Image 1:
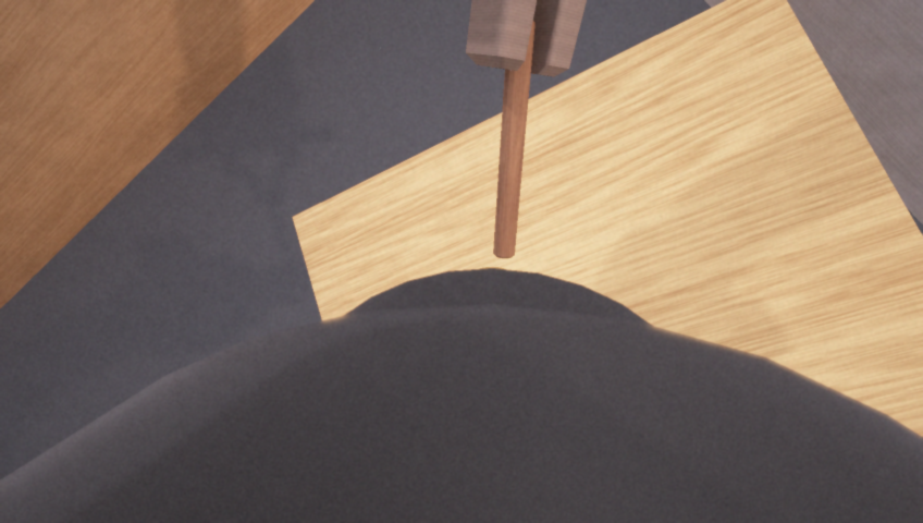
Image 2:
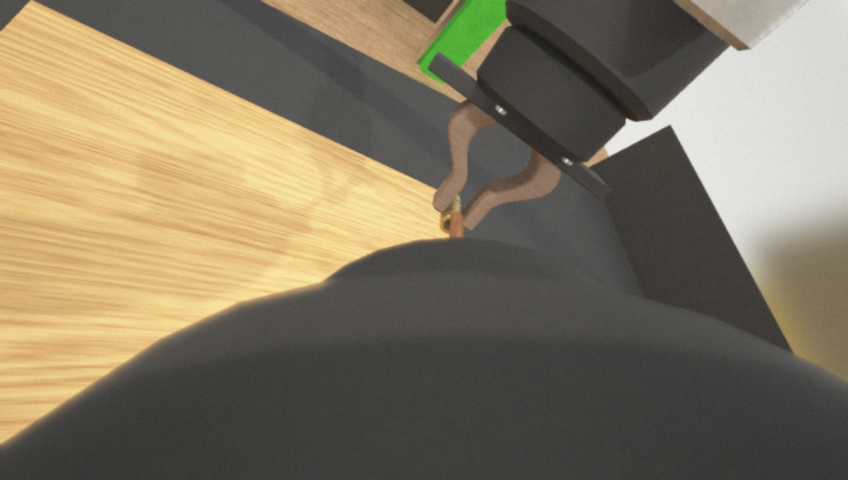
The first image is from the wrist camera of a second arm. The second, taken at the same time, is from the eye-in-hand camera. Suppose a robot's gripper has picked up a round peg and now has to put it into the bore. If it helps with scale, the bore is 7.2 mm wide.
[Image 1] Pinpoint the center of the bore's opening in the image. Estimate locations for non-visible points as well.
[492, 271]
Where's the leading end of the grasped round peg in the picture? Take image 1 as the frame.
[503, 255]
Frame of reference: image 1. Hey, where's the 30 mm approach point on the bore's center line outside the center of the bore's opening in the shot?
[494, 169]
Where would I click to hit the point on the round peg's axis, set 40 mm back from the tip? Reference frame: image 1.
[516, 92]
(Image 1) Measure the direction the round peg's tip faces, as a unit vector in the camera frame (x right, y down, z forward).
[-0.03, 0.94, 0.34]
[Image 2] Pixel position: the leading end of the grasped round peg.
[456, 216]
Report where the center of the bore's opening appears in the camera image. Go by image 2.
[450, 225]
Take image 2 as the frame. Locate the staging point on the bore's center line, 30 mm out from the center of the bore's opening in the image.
[448, 261]
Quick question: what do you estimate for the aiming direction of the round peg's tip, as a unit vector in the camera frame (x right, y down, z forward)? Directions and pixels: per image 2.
[0.09, -0.48, 0.87]
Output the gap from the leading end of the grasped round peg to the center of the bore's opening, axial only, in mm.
8 mm
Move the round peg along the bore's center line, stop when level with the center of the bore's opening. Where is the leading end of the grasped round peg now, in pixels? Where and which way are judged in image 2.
[456, 209]
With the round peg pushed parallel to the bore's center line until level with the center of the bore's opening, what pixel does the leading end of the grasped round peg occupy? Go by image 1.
[503, 282]
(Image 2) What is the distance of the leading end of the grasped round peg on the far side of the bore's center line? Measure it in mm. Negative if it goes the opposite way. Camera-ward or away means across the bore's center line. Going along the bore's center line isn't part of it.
-9
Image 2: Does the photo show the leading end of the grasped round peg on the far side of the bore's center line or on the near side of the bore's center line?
near side
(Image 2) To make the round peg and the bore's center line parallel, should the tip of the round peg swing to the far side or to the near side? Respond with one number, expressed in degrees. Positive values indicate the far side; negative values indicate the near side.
-5
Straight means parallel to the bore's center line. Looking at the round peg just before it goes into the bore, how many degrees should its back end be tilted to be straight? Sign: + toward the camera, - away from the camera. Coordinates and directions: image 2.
-5°
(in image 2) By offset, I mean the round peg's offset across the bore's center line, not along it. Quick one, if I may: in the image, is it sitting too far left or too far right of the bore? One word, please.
right
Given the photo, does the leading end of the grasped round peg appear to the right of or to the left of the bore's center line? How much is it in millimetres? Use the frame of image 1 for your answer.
right, 3 mm
